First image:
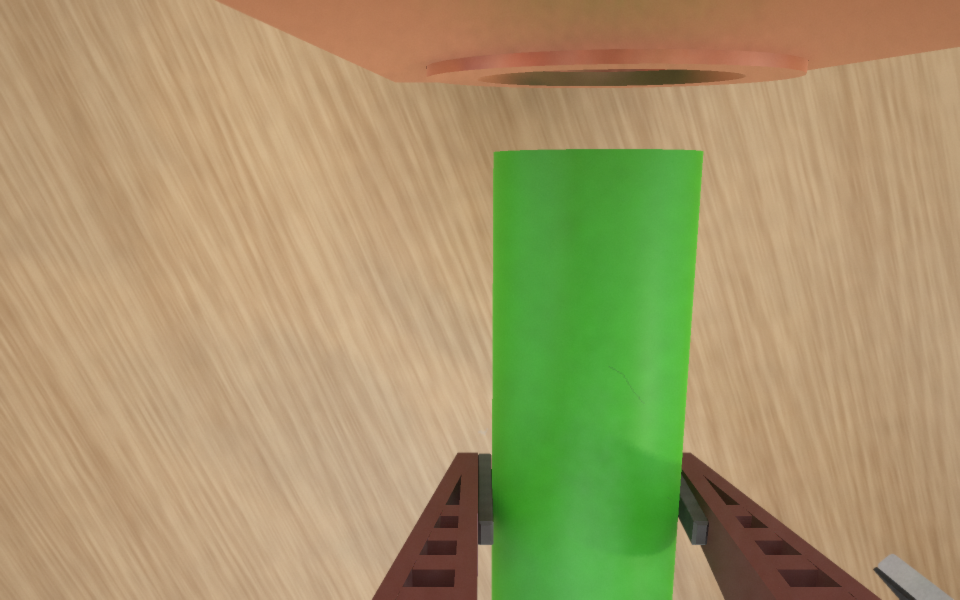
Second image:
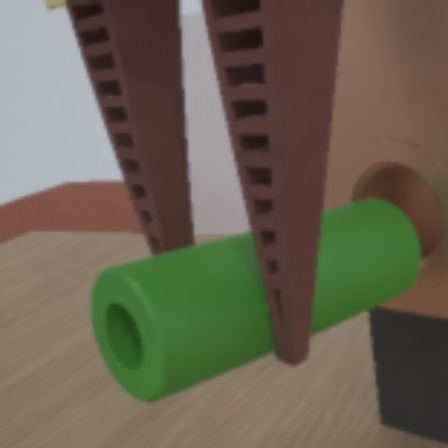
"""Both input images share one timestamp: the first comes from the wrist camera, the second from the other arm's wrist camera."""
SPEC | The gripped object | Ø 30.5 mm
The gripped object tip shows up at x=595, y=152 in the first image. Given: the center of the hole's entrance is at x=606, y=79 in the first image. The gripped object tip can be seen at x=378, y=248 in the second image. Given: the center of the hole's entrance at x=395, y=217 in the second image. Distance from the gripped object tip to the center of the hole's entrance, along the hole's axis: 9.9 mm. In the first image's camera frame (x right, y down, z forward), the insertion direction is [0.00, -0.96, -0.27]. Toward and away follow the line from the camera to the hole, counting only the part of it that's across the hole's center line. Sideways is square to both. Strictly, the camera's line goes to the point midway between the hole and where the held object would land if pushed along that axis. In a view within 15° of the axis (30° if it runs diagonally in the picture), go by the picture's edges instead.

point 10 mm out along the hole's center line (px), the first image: x=602, y=155
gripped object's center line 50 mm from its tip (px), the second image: x=251, y=294
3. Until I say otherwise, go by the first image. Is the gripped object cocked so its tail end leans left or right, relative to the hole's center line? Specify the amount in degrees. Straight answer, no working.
right, 1°
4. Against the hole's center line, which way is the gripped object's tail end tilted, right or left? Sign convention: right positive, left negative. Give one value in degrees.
1
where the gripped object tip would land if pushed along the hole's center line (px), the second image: x=398, y=239
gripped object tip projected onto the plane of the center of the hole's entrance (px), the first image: x=598, y=82
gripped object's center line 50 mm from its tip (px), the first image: x=584, y=462
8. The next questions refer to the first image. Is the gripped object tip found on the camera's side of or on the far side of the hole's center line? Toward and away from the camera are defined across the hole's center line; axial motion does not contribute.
far side
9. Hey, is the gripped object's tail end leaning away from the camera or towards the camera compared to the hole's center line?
towards
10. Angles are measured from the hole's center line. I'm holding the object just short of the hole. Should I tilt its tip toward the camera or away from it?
Toward the camera.
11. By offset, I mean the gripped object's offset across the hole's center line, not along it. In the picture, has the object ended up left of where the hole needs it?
Yes
